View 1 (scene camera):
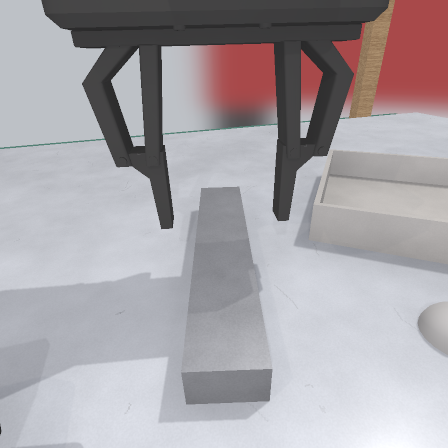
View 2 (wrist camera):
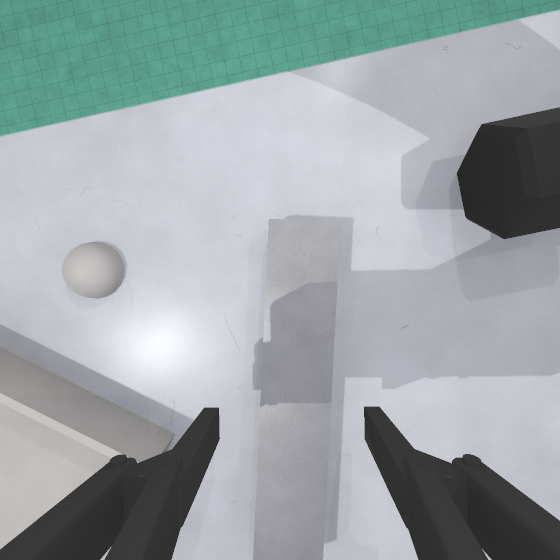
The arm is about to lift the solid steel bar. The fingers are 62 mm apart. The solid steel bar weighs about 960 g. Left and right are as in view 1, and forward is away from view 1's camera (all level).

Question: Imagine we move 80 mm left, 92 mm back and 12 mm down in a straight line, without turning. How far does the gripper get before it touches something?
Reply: About 108 mm
